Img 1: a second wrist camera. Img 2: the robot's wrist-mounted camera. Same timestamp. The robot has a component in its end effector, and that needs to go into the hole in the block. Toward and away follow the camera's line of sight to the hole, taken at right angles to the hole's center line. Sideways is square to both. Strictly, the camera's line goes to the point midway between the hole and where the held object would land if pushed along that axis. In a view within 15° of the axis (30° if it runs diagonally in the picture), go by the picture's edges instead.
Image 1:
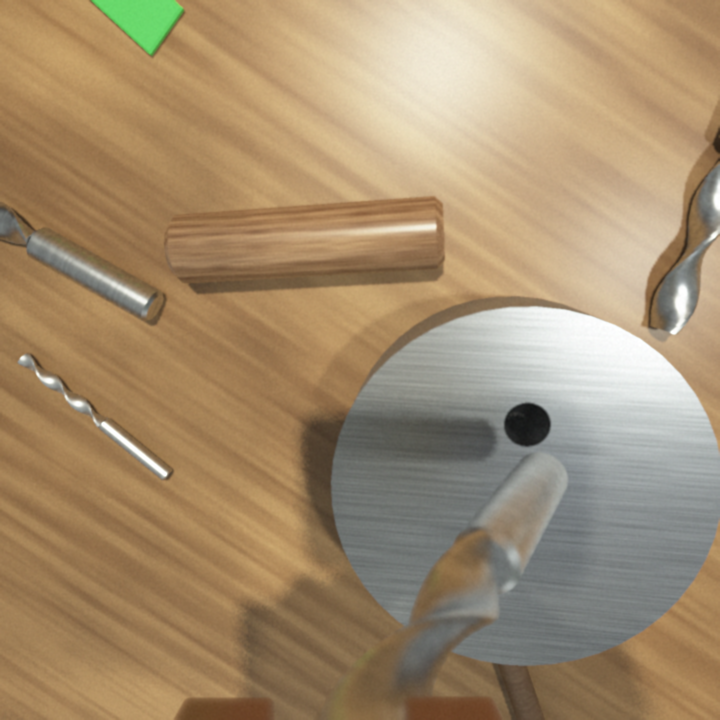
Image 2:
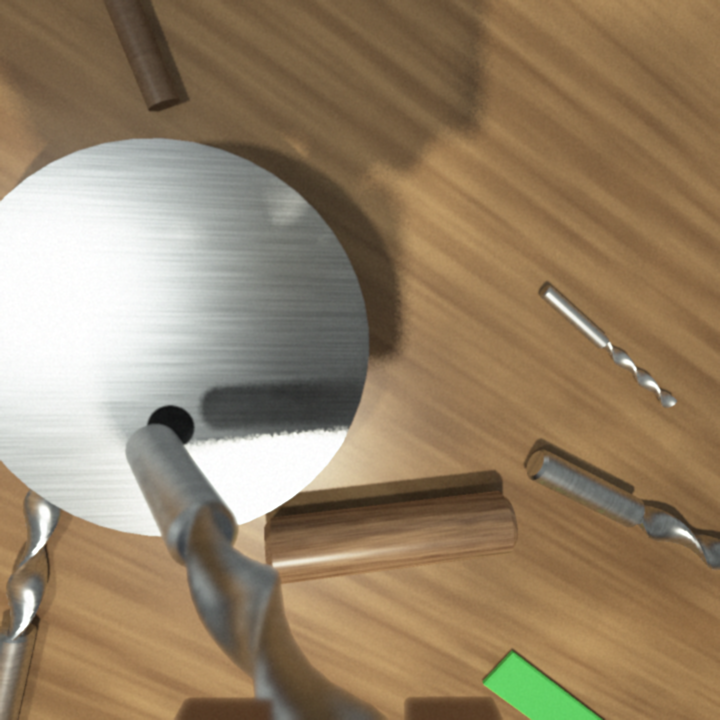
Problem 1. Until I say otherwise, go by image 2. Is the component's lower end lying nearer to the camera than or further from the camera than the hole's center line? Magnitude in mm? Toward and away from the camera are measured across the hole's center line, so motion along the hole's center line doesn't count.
3.2 mm nearer
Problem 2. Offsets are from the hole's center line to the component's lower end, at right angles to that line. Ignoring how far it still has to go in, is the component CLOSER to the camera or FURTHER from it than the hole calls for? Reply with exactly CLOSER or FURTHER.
CLOSER
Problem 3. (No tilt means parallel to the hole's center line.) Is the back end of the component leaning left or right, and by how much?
Right, 19°
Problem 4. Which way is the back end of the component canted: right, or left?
It's canted right.
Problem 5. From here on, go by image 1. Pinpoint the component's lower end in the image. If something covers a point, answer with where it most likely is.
(542, 475)
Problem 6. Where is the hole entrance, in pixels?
(527, 424)
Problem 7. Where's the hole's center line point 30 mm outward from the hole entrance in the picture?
(551, 471)
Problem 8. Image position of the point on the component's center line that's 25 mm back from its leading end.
(510, 523)
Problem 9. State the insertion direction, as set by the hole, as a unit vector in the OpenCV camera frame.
[0.12, -0.19, 0.97]
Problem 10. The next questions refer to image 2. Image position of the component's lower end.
(151, 447)
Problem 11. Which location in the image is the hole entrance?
(171, 427)
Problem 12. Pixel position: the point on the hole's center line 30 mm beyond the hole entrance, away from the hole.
(143, 476)
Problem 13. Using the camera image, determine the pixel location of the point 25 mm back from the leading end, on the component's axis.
(181, 496)
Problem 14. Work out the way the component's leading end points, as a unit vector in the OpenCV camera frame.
[-0.49, -0.20, 0.85]
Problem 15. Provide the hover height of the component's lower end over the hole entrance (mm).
23.6
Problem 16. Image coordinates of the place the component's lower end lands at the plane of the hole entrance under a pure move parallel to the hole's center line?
(172, 413)
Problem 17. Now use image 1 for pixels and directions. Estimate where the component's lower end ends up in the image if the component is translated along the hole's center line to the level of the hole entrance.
(524, 438)
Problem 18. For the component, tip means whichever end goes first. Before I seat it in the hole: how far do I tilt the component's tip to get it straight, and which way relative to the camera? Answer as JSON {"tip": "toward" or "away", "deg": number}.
{"tip": "toward", "deg": 12}
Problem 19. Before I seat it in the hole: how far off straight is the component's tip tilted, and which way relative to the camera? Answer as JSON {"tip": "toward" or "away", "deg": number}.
{"tip": "away", "deg": 12}
